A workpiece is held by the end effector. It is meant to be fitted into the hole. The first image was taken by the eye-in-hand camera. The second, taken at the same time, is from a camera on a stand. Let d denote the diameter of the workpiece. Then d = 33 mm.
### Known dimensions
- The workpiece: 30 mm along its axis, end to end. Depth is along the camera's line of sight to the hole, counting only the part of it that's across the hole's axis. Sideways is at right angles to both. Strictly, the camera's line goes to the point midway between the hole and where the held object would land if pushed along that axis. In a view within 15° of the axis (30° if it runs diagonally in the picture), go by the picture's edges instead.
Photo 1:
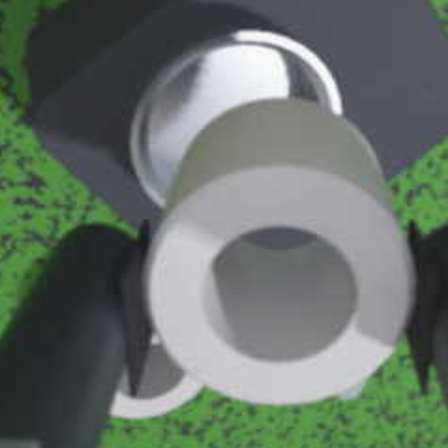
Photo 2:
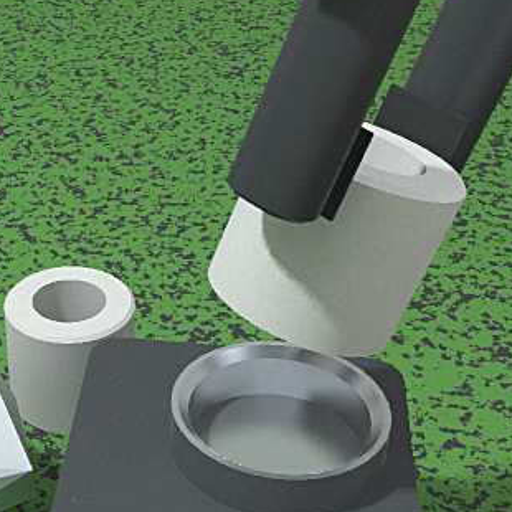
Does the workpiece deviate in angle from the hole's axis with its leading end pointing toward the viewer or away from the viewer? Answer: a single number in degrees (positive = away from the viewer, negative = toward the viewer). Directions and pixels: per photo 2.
-10.7
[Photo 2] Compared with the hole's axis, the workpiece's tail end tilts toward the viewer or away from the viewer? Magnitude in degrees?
10.7° away
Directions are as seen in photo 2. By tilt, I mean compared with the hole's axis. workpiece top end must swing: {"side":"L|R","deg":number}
{"side":"L","deg":17.3}
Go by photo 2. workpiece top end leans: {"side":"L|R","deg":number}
{"side":"R","deg":17.3}
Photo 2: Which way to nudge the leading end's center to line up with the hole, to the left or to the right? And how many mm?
1.3 mm left
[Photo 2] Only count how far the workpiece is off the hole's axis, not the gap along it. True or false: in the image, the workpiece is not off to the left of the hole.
True
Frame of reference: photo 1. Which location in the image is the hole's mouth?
(240, 136)
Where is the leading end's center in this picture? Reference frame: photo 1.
(279, 197)
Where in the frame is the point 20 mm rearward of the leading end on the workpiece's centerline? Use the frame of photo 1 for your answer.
(279, 256)
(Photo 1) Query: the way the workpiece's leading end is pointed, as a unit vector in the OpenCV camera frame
[-0.02, -0.35, 0.94]
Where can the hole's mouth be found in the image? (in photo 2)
(278, 405)
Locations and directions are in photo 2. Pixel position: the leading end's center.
(296, 302)
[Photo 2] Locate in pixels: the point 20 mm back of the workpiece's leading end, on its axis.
(344, 204)
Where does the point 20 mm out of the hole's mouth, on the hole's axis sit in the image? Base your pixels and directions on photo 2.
(287, 320)
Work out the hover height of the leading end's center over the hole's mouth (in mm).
24.4
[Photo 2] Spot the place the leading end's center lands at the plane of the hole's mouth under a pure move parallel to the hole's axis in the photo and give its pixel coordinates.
(285, 407)
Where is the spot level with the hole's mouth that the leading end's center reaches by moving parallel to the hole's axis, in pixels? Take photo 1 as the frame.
(238, 129)
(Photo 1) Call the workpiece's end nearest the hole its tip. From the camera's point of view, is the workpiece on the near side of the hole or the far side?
The near side.
